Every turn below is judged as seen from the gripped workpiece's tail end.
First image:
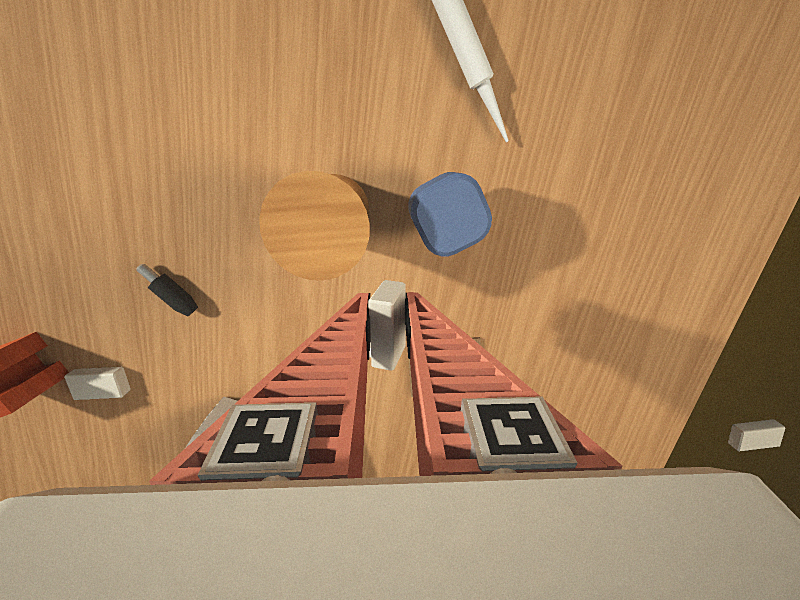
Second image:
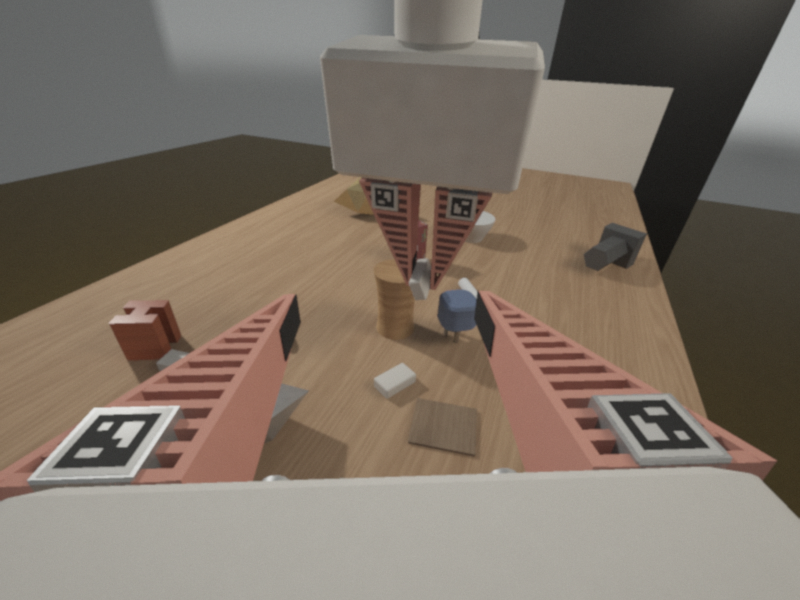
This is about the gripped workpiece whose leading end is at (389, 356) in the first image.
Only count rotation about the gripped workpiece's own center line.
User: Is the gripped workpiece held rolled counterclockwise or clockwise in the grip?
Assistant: clockwise

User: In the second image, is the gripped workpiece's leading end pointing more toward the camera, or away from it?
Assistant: toward

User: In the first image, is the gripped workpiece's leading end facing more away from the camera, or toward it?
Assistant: away
